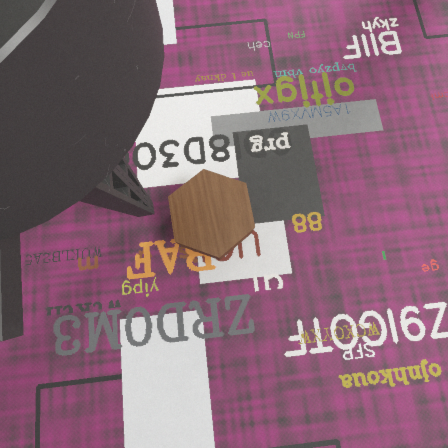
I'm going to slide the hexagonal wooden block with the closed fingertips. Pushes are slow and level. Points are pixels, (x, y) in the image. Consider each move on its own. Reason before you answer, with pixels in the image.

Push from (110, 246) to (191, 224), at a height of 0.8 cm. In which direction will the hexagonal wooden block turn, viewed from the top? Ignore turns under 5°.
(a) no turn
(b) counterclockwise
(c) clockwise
Center of mass: (212, 216)
Looking along the push, its line passes 0.1 cm right of the center of mass.
That leaves almost no lever to turn it.
Answer: a

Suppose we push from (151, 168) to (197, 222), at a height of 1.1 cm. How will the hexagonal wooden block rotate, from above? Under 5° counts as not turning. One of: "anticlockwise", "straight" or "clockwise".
Center of mass: (212, 216)
Looking along the push, its line passes 1.0 cm right of the center of mass.
Pushing on the right turns it counterclockwise.
Answer: anticlockwise

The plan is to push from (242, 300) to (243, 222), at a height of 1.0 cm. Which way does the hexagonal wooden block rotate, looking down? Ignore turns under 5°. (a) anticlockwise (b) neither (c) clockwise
Center of mass: (212, 216)
Looking along the push, its line passes 2.0 cm right of the center of mass.
Pushing on the right turns it counterclockwise.
Answer: a

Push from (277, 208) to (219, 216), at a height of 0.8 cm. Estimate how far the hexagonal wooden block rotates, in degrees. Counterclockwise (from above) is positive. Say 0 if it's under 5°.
Center of mass: (212, 216)
The line of the push goes through the center of mass.
That leaves almost no lever to turn it.
Answer: 0

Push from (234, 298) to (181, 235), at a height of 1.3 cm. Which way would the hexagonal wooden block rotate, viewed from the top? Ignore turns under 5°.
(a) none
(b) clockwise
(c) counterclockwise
Center of mass: (212, 216)
Looking along the push, its line passes 2.3 cm left of the center of mass.
Pushing on the left turns it clockwise.
Answer: b

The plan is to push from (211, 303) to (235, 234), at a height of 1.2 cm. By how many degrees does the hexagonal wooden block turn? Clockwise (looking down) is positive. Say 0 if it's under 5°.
Center of mass: (212, 216)
Looking along the push, its line passes 1.8 cm right of the center of mass.
Pushing on the right turns it counterclockwise.
Answer: -24
